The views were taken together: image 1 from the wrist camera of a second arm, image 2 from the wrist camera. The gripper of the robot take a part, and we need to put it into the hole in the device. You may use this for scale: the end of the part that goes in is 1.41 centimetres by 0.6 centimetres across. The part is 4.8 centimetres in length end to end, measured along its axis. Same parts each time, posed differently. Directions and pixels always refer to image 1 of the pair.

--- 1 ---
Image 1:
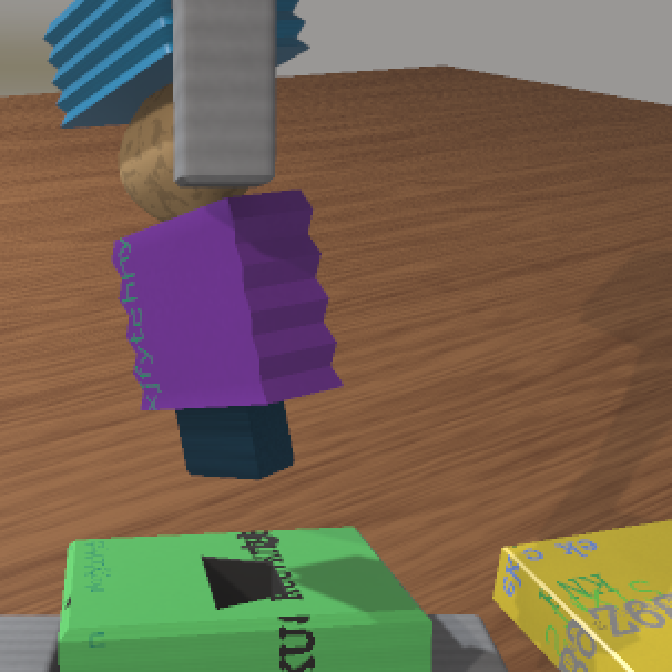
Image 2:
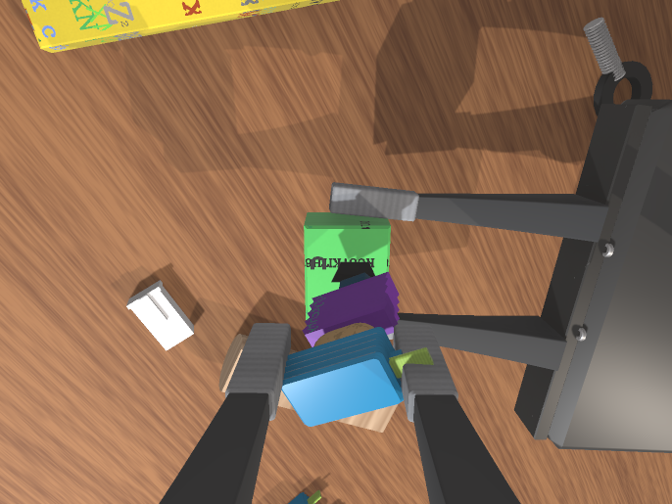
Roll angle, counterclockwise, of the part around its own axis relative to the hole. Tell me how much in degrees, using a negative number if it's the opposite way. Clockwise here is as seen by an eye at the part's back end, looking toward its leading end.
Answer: 25

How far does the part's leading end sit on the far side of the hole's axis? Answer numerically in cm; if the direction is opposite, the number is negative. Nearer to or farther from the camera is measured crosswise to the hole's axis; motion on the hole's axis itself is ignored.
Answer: 0.0

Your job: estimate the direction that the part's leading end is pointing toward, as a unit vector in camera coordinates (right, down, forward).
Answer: [0.18, 0.98, 0.09]

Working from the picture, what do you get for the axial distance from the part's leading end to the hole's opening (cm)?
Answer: 1.1 cm

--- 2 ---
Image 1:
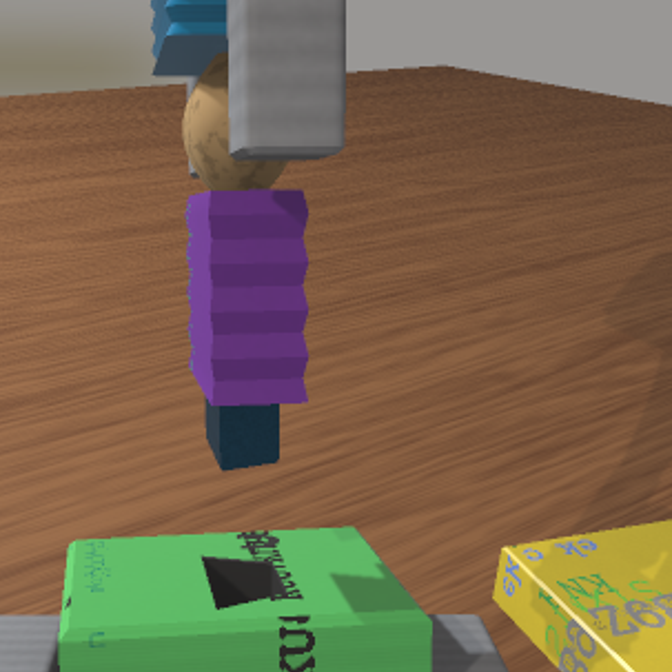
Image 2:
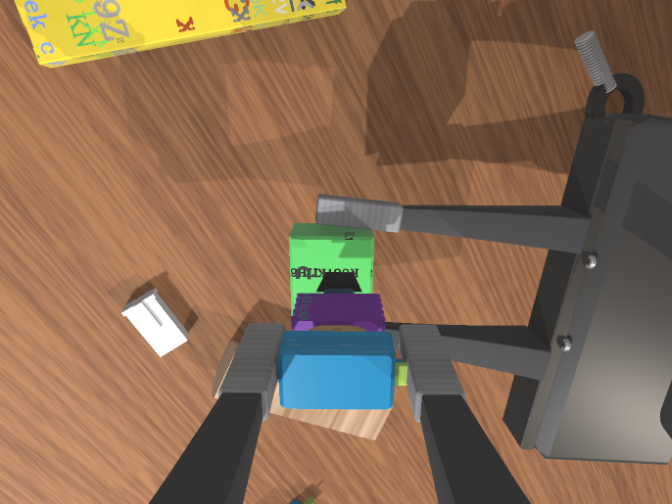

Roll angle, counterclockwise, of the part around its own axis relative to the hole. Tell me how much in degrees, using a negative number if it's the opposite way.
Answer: 0

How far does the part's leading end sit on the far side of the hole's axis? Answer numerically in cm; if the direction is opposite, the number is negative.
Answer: 0.0

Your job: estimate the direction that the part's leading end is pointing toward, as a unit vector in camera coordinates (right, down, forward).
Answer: [0.02, 0.98, 0.19]

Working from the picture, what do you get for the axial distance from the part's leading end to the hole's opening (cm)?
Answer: 1.3 cm

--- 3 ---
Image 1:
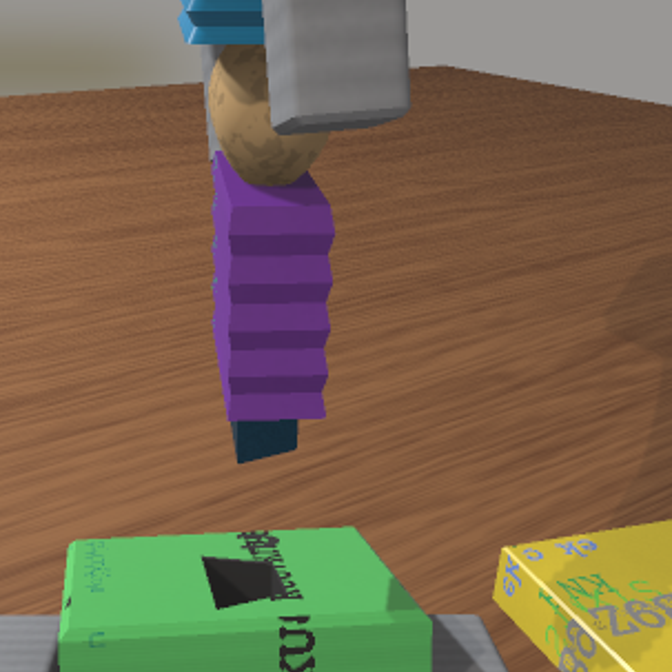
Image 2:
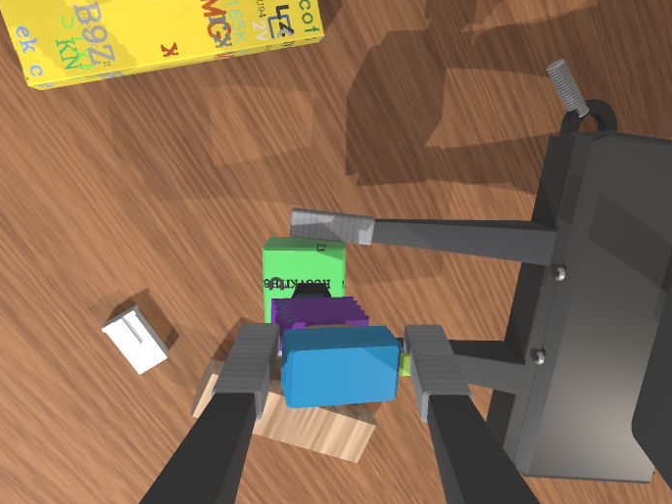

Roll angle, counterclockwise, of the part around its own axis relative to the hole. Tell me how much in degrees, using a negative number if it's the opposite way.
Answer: -3

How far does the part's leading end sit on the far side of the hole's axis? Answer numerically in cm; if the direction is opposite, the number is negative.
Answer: 0.0

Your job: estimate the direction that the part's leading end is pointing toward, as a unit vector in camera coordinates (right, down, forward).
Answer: [0.00, 0.91, 0.42]

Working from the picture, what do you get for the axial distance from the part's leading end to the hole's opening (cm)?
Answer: 1.5 cm

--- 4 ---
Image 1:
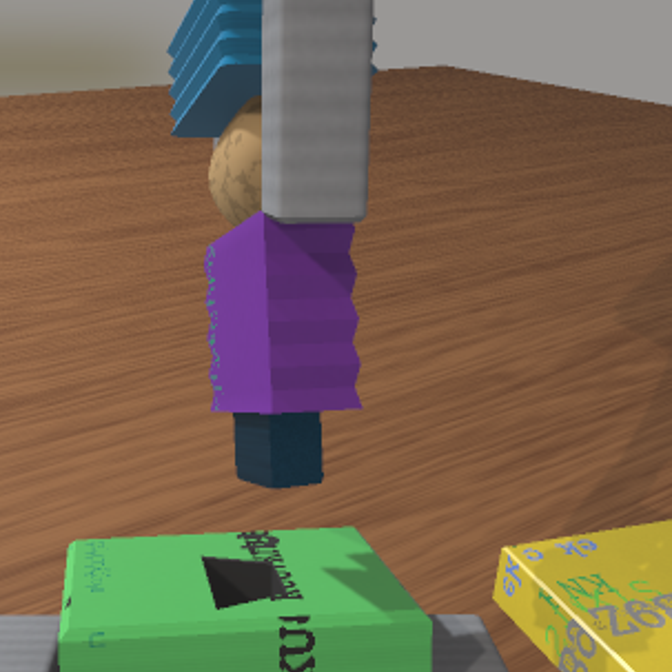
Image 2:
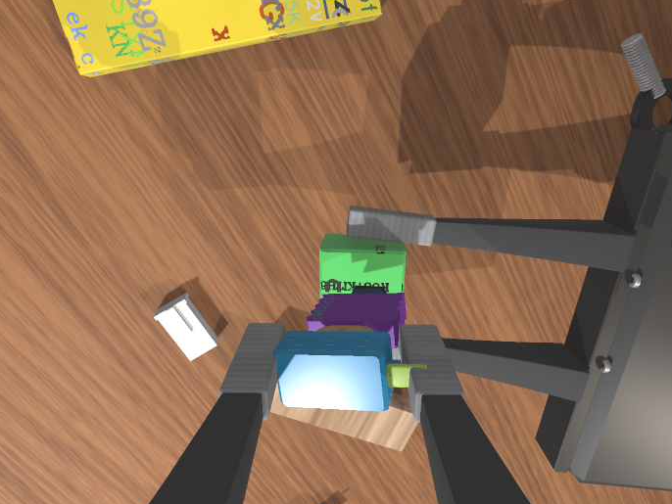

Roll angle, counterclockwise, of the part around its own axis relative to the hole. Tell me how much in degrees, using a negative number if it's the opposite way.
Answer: 7

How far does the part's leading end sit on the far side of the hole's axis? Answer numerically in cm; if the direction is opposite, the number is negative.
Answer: 0.1

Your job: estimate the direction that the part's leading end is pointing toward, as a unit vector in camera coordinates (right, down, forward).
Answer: [0.05, 1.00, 0.03]

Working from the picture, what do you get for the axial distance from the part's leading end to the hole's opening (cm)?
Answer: 1.0 cm

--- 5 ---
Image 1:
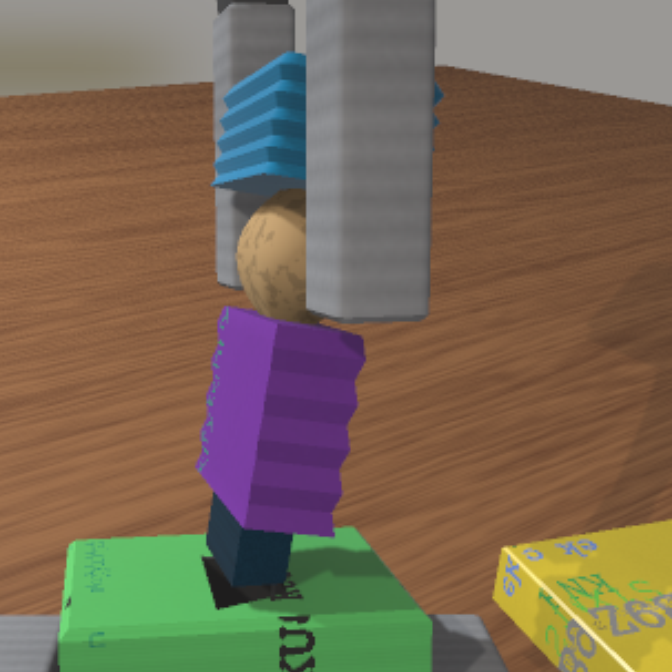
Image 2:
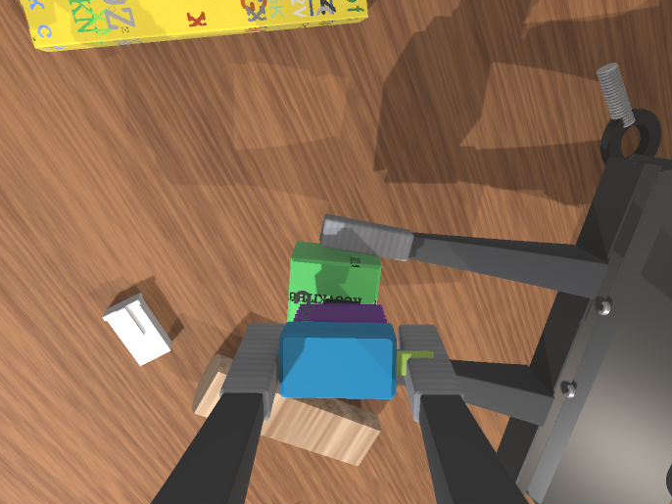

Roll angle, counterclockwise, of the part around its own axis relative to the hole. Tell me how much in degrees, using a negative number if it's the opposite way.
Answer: 5

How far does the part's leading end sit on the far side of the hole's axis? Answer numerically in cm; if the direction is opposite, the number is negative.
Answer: 0.0

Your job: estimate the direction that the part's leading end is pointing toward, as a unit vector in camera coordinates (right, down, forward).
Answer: [-0.15, 0.98, 0.15]

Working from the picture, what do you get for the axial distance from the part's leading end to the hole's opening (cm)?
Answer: 0.1 cm

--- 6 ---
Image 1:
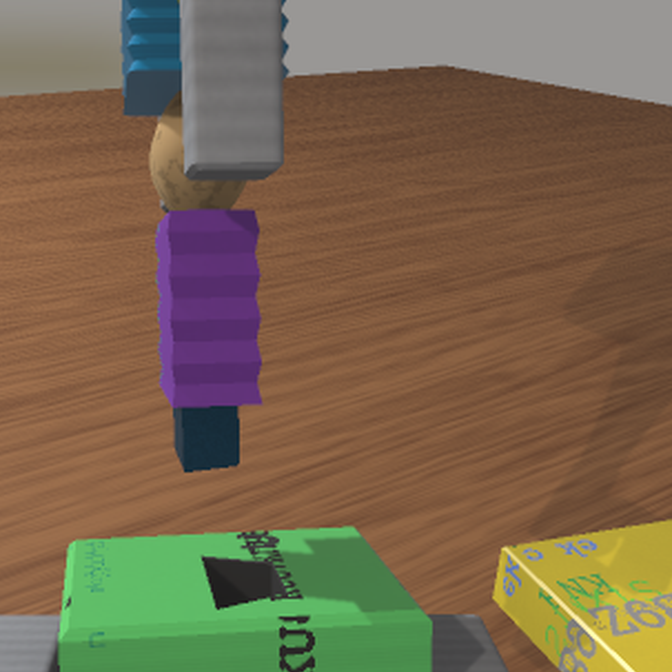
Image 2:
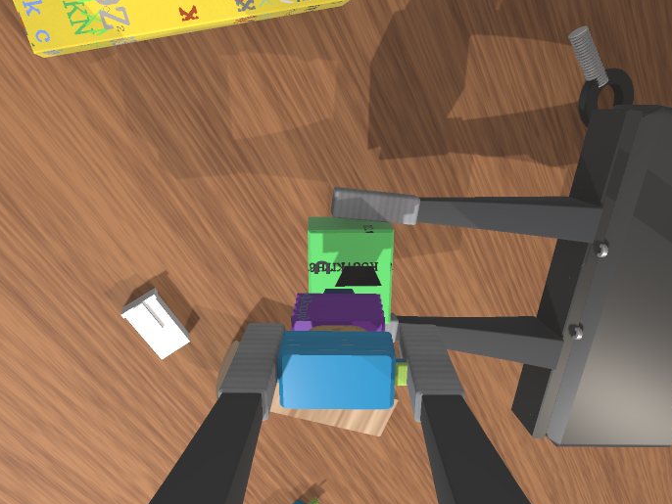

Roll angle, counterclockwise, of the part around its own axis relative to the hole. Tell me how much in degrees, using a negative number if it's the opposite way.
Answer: 0

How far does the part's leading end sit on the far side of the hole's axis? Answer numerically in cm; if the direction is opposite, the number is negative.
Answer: 0.7

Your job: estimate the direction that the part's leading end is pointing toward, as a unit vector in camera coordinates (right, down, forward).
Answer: [0.02, 0.99, 0.13]

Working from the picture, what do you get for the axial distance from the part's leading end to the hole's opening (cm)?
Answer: 1.1 cm
